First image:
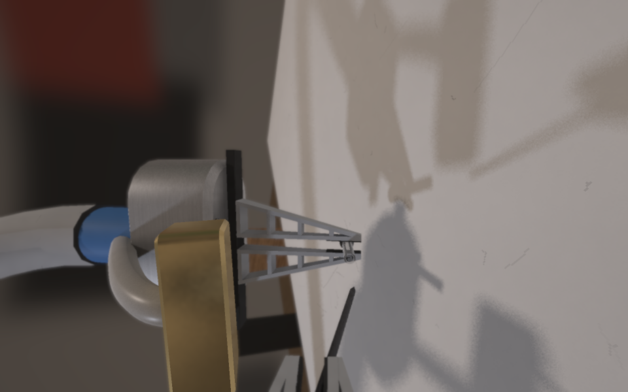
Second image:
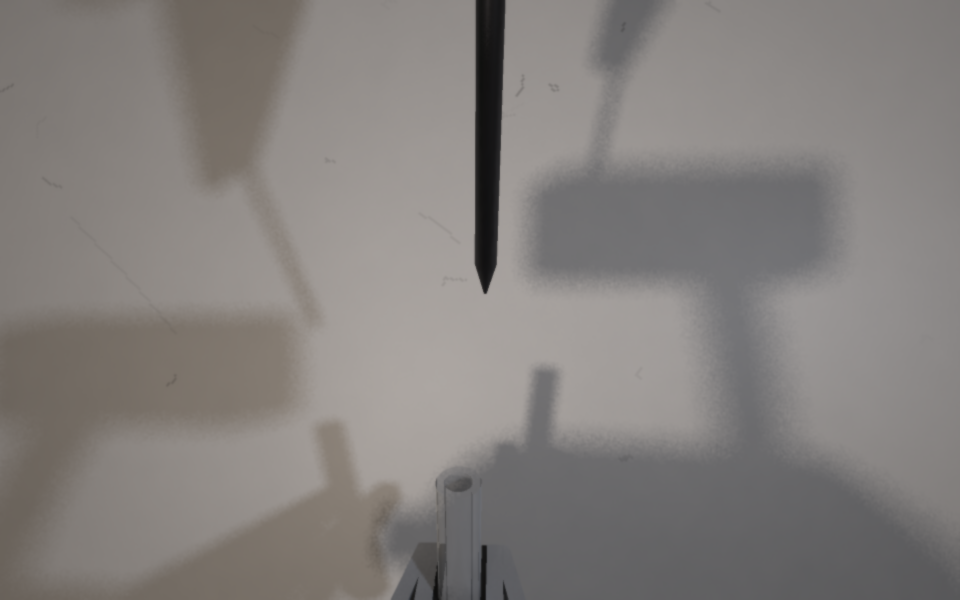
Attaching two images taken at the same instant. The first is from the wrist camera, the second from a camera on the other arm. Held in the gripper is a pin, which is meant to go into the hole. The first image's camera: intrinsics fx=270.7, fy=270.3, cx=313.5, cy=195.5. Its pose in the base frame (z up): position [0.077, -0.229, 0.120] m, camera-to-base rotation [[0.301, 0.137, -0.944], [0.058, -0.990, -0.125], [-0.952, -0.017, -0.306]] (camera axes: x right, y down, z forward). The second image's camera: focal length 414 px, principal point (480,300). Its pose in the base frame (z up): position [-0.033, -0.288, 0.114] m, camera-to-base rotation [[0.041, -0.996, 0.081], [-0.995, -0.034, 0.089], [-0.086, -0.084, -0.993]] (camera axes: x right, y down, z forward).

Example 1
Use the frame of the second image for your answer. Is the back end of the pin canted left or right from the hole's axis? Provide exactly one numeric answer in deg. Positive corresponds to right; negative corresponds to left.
0
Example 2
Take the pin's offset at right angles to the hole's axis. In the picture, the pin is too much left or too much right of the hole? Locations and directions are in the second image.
Too much right
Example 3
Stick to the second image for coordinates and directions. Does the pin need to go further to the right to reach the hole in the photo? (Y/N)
N
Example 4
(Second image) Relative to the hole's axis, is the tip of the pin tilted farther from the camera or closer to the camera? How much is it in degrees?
13 degrees farther
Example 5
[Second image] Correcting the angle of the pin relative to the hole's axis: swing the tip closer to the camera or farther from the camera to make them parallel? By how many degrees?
13 degrees closer
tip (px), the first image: (353,286)
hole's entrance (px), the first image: (349,258)
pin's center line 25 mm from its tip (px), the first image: (344,317)
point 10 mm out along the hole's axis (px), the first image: (351,265)
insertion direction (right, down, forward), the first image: [0.06, -0.12, 0.99]
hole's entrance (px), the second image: (458,481)
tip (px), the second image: (485,293)
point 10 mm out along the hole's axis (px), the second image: (458,419)
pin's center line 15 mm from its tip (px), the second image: (487,166)
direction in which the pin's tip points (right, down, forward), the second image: [-0.01, 0.87, 0.49]
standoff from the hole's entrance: 27.6 mm
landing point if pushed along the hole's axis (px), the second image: (483,481)
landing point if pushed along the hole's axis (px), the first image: (349,264)
